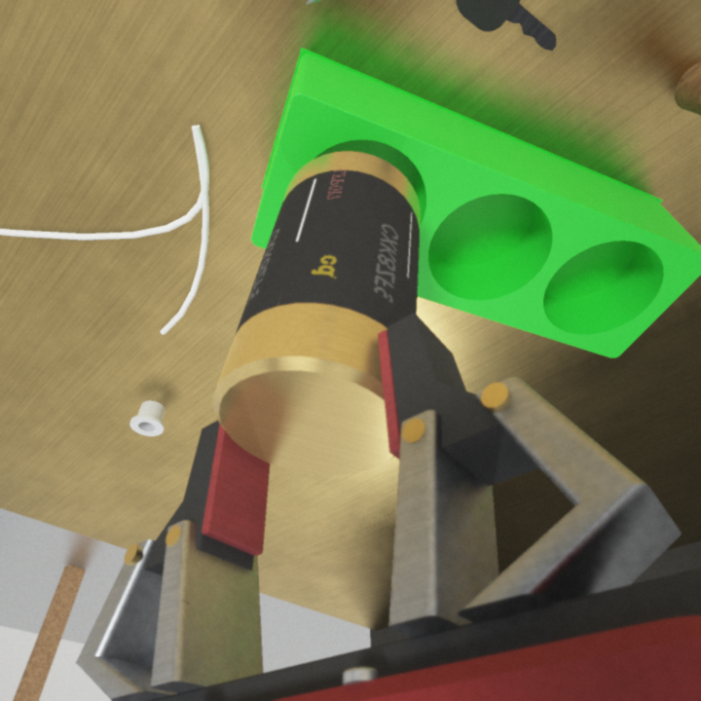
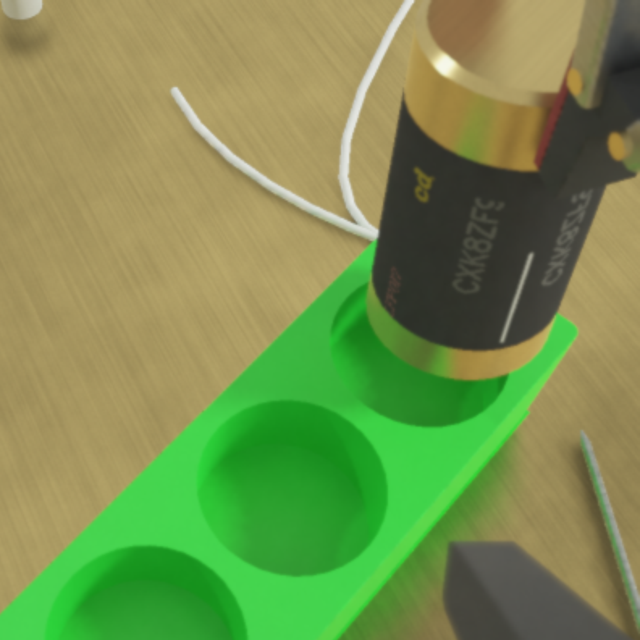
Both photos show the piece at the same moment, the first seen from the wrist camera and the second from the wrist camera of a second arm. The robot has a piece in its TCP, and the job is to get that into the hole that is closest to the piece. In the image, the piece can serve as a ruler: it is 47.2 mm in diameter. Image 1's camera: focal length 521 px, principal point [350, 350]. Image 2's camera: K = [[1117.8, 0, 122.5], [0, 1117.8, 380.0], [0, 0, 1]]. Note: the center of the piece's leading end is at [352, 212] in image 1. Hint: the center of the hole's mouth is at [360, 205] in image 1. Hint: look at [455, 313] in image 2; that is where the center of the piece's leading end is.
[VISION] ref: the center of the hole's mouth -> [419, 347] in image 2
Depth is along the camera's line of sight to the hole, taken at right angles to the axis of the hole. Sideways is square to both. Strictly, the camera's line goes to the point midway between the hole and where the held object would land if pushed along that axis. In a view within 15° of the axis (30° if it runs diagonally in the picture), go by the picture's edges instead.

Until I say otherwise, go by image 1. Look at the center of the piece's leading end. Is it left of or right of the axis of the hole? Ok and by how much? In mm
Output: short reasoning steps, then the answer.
Leading end at [352, 212], hole at [360, 205]
Gap along the axis ≈ 15.6 mm
Pushed straight in, it lands at [351, 192]
Its miss has a component of 8.6 px left
Scale that way ≈ 2.68 px/mm
Offset = 8.6 / 2.68 = 3.2 mm
=> Left, 3.2 mm

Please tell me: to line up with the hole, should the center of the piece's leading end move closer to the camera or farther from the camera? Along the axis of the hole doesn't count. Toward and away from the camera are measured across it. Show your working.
Image 1: leading end at [352, 212], hole at [360, 205]
Image 2: leading end at [455, 313], hole at [419, 347]
Let g be the gap along the axis, d the offset away from image 1's camera, and s the offset to the right in image 1
s ≈ -3.2 mm
In image 1 it looks 2.2 mm out along the axis: 0.45 g + 0.89 d + 0.02 s = 2.2
In image 2 it looks 11.8 mm out along the axis: 0.54 g - 0.12 d - 0.83 s = 11.8
Solving: g = 15.7 mm, d = -5.4 mm
=> Farther

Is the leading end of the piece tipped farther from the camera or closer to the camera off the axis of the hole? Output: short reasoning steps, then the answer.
If it were straight, the piece would be seen about 28° from end-on
It's seen about 34° from end-on
Its back end leans 34 - 28 = 6° farther from the camera, so its leading end points closer to the camera
=> Closer
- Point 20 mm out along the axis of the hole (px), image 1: [362, 232]
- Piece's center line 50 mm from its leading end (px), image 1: [333, 312]
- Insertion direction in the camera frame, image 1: [-0.01, -0.68, 0.74]
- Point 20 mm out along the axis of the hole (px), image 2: [437, 308]
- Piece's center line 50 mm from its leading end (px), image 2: [495, 171]
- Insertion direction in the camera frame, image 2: [0.01, 0.48, 0.88]
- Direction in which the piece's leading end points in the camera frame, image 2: [0.06, 0.60, 0.80]
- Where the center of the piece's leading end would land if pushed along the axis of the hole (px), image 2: [441, 343]

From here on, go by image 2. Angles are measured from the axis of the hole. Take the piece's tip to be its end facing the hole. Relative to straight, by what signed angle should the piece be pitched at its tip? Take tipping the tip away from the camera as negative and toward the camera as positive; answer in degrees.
-6°

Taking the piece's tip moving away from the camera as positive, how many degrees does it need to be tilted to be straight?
6°

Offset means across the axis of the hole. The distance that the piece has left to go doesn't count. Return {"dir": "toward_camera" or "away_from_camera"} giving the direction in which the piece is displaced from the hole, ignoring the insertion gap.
{"dir": "away_from_camera"}

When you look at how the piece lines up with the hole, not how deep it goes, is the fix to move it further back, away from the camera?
No
